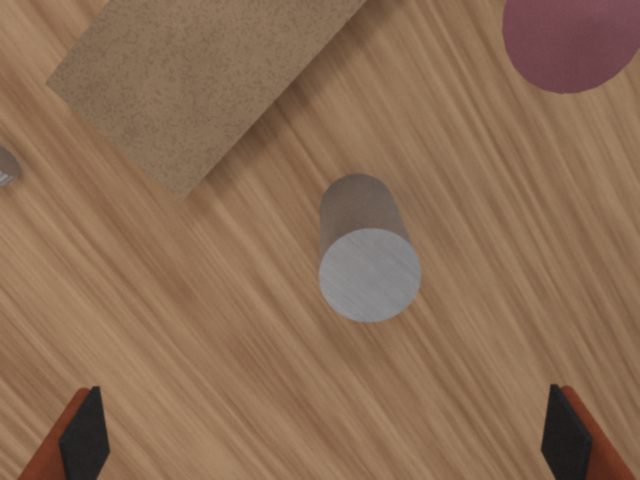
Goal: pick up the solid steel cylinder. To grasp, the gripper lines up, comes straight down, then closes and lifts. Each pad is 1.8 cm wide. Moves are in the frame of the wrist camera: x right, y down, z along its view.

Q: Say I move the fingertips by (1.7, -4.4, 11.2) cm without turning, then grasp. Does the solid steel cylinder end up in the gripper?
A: Yes

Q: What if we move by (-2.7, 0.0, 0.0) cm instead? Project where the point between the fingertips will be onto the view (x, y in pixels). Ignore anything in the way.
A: (208, 418)

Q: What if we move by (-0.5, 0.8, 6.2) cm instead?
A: (309, 385)

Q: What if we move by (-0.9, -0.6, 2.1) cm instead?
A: (289, 371)

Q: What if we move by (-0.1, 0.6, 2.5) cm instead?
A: (319, 412)

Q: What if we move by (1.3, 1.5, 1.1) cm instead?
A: (374, 463)

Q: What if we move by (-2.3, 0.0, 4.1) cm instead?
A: (246, 376)

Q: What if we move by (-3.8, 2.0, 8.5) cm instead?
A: (222, 401)
